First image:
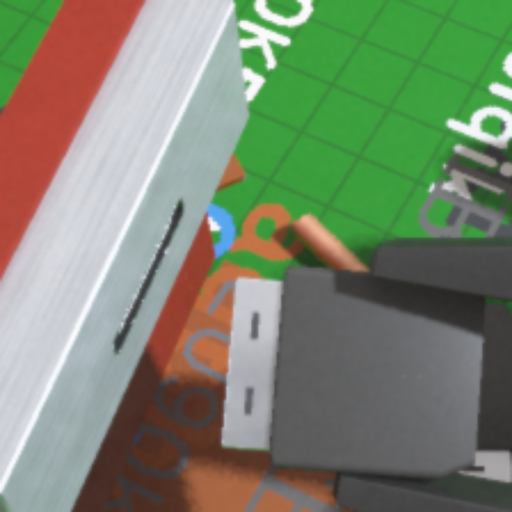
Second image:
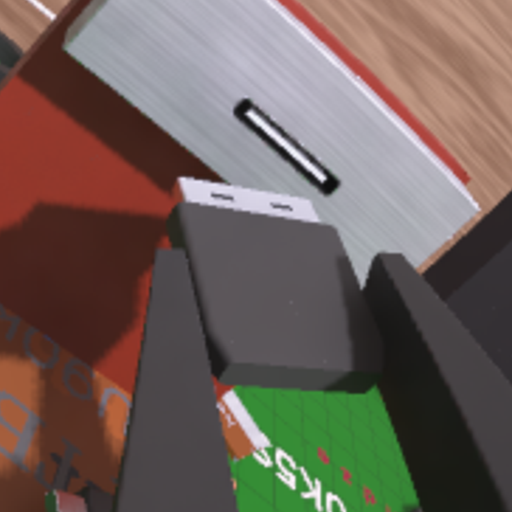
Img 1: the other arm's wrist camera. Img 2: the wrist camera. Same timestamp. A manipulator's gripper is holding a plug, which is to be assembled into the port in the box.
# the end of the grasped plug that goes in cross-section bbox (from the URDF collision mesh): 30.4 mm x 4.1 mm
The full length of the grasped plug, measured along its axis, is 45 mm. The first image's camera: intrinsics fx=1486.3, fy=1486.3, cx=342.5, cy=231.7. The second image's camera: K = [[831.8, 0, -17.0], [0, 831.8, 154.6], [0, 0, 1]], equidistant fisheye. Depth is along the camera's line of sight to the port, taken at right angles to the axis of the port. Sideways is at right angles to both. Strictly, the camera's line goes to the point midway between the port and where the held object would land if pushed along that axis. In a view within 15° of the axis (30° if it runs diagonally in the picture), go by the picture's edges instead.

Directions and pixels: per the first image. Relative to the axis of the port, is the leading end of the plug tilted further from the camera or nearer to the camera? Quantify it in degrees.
nearer, 11°

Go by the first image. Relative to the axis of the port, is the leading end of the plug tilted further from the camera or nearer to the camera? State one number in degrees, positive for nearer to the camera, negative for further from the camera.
11

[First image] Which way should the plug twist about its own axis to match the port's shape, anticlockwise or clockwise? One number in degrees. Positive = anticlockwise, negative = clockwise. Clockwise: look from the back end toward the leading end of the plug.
-23

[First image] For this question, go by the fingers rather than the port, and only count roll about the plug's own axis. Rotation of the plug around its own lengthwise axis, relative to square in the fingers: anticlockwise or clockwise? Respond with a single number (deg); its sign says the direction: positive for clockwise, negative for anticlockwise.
13

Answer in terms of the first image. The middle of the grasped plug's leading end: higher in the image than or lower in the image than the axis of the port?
lower

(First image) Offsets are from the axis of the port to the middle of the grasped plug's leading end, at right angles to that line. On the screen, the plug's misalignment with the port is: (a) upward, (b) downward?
(b) downward

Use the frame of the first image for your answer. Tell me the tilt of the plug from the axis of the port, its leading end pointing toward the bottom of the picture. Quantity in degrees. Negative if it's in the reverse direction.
12

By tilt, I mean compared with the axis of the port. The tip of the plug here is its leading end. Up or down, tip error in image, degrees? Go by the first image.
Down 12°

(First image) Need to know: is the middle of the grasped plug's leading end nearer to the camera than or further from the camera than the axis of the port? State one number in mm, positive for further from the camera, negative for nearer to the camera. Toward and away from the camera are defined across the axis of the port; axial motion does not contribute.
5.9
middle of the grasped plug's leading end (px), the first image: (229, 361)
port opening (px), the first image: (149, 275)
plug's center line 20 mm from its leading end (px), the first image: (340, 370)
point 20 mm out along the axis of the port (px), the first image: (254, 306)
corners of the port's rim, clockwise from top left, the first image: (180, 198), (183, 211), (117, 356), (112, 344)
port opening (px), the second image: (288, 148)
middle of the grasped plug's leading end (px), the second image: (243, 195)
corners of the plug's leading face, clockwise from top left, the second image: (178, 175), (311, 199), (302, 213), (170, 191)
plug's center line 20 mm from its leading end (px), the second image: (268, 268)
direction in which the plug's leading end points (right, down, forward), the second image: [-0.01, -0.63, 0.78]
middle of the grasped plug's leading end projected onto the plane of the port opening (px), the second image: (234, 158)
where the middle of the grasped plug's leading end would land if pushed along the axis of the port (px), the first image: (141, 335)
